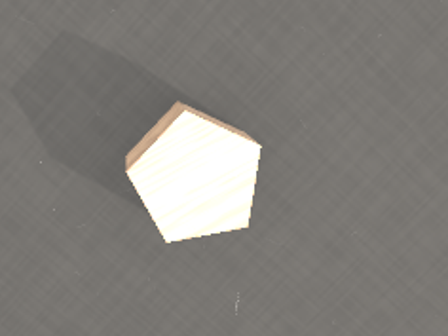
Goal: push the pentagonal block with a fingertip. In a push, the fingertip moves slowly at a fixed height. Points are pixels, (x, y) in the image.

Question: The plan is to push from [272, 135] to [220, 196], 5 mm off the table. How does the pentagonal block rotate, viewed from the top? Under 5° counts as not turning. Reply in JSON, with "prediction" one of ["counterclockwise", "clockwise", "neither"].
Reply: {"prediction": "clockwise"}
